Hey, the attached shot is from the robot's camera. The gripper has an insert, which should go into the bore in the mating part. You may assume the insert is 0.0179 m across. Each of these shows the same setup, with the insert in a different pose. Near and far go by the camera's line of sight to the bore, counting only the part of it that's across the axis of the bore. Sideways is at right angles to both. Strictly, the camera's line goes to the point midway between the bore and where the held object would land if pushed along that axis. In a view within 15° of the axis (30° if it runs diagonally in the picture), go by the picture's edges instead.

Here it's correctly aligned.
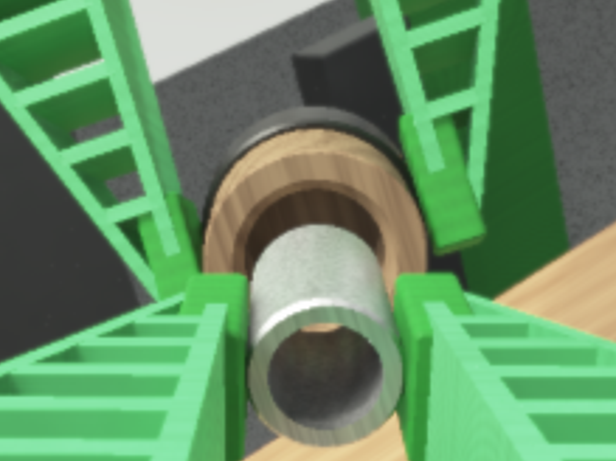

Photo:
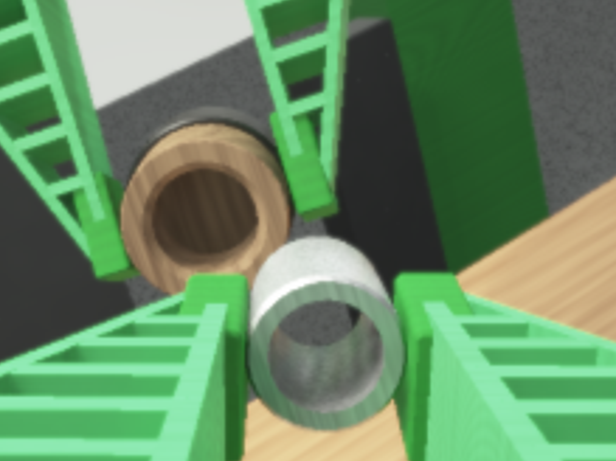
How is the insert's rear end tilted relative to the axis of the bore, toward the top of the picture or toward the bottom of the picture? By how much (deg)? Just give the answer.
Up, 7.7 degrees

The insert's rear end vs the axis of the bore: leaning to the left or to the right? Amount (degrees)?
0.0 degrees

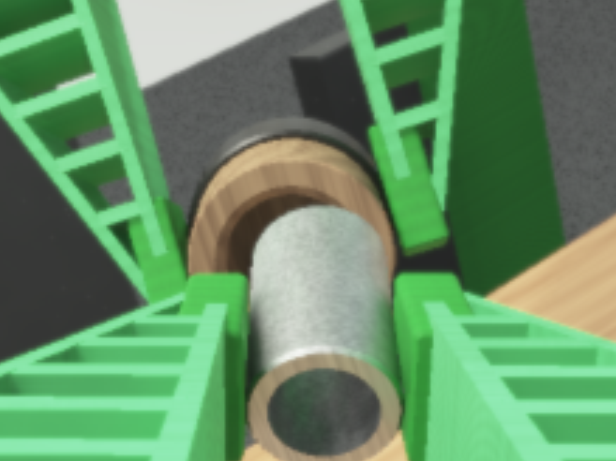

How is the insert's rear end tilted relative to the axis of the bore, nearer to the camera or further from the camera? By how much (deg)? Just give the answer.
Further, 14.6 degrees

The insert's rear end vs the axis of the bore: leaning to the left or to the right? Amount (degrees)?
Left, 1.4 degrees

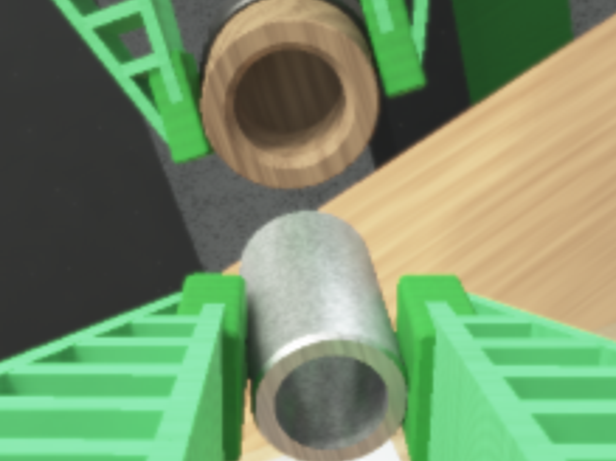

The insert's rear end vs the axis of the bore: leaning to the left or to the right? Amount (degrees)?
Right, 4.3 degrees

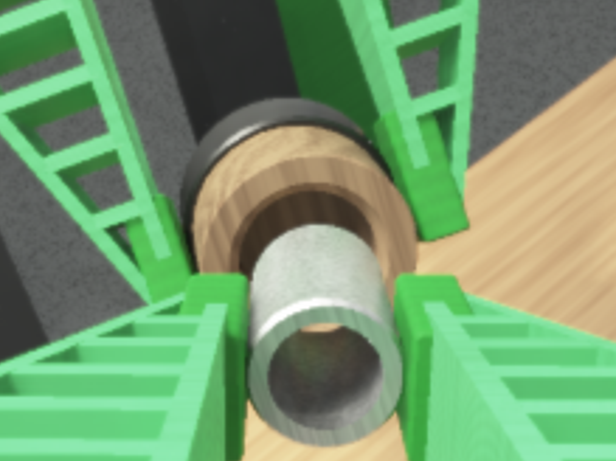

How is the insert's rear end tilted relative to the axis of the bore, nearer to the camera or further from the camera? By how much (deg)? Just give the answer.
Nearer, 7.0 degrees

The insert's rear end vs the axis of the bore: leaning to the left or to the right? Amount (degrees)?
Left, 5.6 degrees

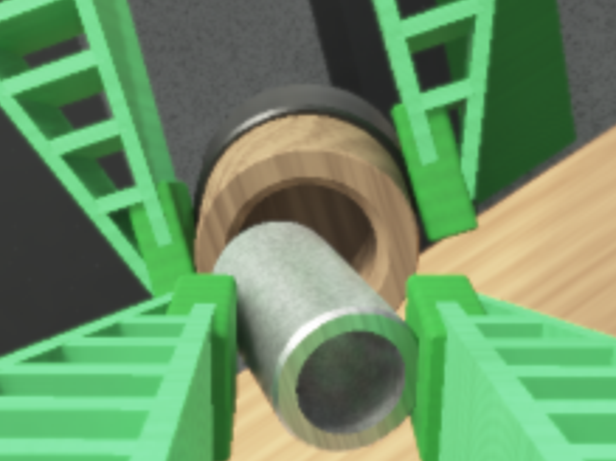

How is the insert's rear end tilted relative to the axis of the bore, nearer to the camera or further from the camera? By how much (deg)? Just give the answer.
Nearer, 2.9 degrees

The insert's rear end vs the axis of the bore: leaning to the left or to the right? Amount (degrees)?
Right, 16.0 degrees

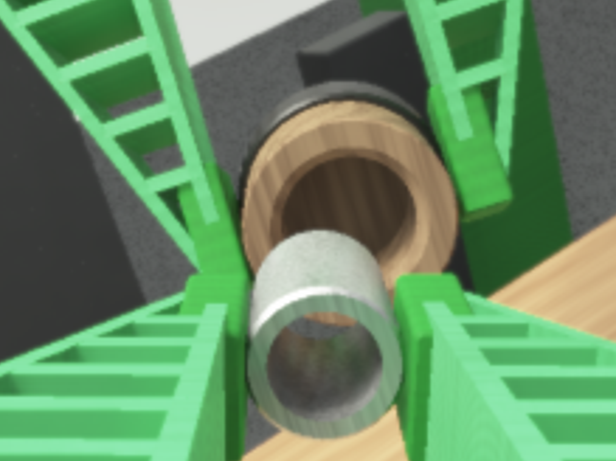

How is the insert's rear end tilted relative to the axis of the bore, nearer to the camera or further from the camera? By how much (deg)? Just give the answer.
Nearer, 3.9 degrees

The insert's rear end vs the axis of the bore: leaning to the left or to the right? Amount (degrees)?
Left, 0.1 degrees

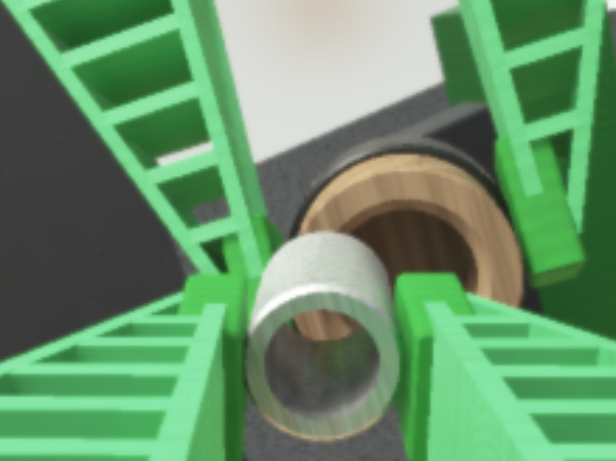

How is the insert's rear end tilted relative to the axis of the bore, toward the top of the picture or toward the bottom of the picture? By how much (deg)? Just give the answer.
Down, 0.1 degrees

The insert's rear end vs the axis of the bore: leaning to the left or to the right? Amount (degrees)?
Right, 2.0 degrees
